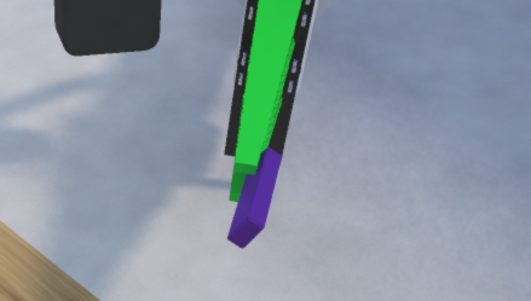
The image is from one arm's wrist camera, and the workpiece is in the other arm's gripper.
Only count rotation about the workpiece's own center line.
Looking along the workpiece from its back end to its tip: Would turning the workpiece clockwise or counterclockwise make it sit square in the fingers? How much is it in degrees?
Clockwise, 26.9°

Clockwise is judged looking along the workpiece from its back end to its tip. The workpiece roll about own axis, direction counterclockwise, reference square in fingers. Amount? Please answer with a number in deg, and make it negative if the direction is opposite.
+26.9

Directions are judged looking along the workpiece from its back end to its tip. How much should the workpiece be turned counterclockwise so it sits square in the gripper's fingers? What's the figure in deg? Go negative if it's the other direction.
-26.9

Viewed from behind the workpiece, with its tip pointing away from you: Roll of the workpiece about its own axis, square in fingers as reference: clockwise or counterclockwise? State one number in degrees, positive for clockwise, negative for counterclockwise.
-26.9
